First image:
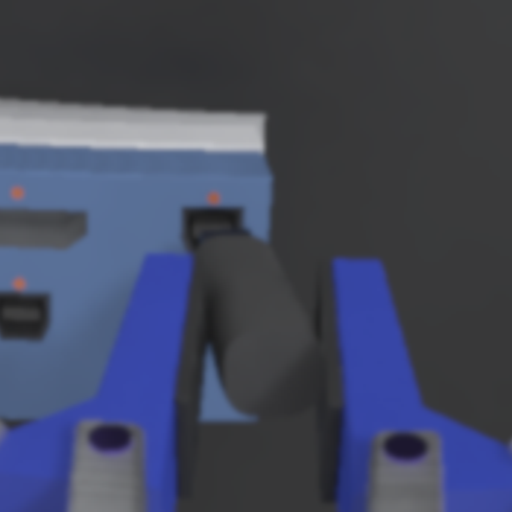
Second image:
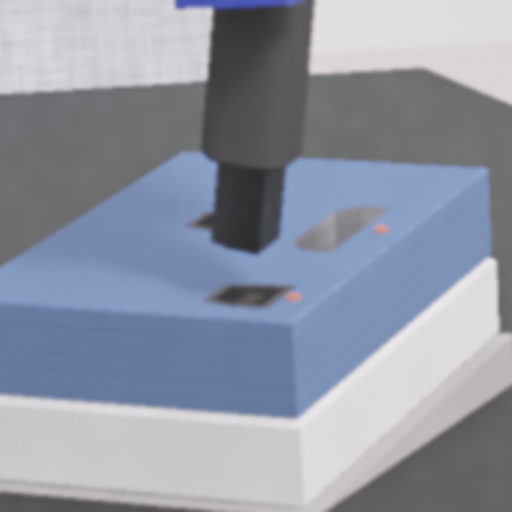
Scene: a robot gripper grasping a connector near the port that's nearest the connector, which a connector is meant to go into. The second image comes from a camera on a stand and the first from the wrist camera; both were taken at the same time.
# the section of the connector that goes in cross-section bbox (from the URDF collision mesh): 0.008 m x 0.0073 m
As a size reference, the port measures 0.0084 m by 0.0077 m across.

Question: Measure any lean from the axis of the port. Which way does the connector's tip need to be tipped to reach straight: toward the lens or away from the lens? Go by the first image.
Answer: Toward the lens, by 9°.
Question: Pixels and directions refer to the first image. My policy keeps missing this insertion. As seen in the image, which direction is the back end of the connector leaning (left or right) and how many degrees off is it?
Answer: Right, 2 degrees
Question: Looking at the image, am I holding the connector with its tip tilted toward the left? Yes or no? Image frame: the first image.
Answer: Yes
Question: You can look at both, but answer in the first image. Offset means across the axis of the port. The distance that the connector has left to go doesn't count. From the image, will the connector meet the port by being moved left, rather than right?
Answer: Yes
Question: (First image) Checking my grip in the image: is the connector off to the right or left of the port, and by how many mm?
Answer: Right, 1 mm
